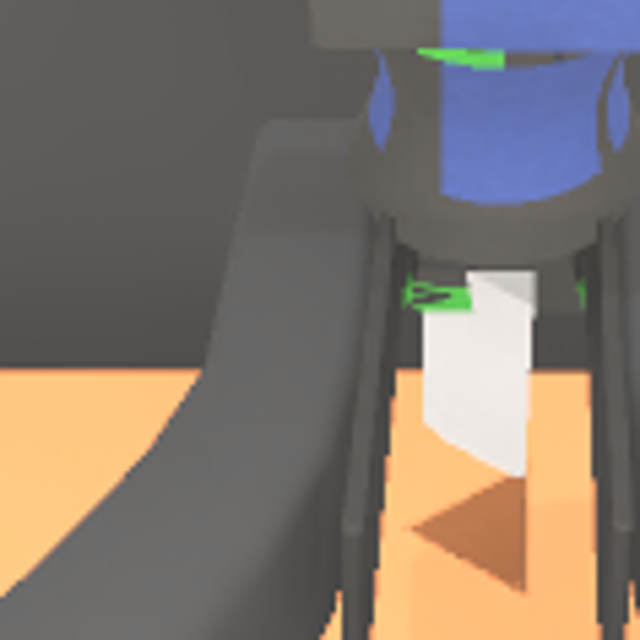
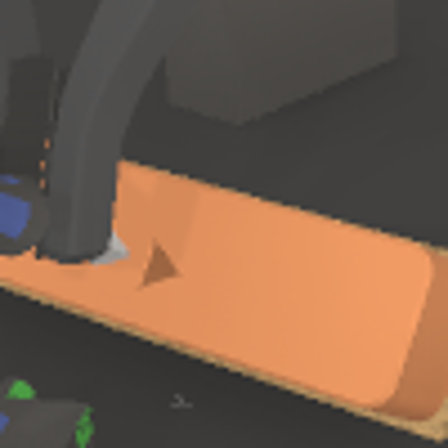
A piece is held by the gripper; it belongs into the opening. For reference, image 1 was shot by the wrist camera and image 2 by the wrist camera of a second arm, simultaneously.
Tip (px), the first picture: (491, 440)
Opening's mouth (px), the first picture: (487, 525)
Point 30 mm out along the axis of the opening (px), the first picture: (495, 208)
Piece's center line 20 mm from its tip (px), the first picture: (497, 214)
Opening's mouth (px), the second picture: (157, 267)
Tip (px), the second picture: (119, 252)
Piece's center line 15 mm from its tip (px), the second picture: (56, 230)
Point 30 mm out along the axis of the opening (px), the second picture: (34, 224)
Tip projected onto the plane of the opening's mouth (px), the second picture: (157, 265)
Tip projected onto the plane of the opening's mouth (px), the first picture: (488, 530)
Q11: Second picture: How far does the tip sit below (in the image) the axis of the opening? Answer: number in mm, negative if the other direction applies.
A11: 0
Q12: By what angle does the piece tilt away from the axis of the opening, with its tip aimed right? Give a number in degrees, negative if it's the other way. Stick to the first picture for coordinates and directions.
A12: 0
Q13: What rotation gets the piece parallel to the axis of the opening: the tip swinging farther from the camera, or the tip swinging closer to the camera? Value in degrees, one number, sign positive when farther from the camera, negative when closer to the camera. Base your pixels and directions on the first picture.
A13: 0
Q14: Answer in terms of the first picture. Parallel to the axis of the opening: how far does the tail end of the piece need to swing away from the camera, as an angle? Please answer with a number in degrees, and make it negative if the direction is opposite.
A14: 0
